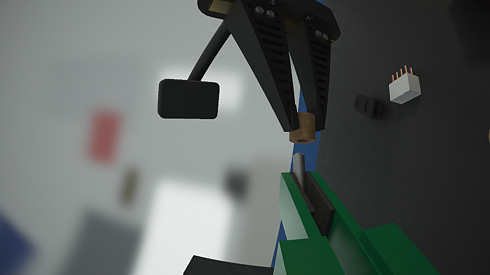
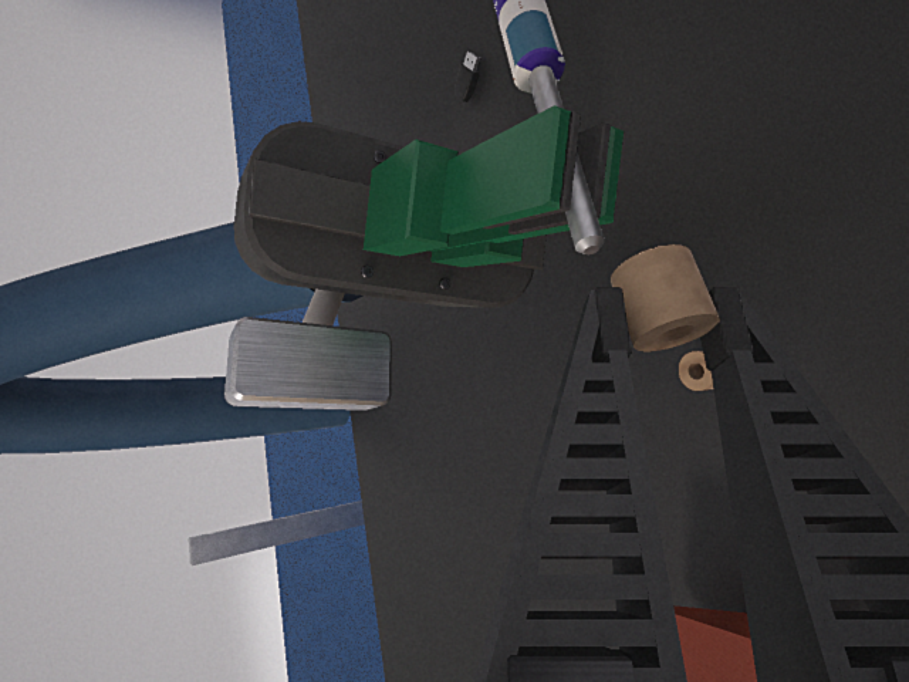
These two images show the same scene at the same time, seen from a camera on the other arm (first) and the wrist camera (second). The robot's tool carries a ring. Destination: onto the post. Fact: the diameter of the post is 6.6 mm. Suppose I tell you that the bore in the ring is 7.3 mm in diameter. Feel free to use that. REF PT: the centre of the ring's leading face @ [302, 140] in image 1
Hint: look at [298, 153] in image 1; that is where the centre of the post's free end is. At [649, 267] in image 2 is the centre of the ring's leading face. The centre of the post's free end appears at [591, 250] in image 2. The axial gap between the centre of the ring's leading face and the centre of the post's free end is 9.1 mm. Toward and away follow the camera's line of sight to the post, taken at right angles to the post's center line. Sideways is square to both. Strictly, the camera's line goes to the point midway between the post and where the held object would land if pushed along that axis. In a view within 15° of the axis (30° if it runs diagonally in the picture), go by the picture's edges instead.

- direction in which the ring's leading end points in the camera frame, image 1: [-0.07, 0.97, -0.24]
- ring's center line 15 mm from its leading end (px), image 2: [674, 331]
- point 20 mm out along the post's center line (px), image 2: [614, 329]
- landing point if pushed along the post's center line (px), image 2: [637, 231]
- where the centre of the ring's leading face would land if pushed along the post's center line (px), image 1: [303, 155]
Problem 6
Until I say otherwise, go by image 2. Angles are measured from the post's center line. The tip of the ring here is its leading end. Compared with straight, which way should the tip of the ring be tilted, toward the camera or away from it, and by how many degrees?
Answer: Away from the camera, 3°
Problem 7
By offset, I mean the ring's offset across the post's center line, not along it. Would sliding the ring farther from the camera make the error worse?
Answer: No
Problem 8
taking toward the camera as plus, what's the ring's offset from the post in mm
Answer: +1.0 mm
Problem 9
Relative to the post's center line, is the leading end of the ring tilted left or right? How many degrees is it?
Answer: left, 2°
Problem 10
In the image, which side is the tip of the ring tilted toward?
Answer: Left
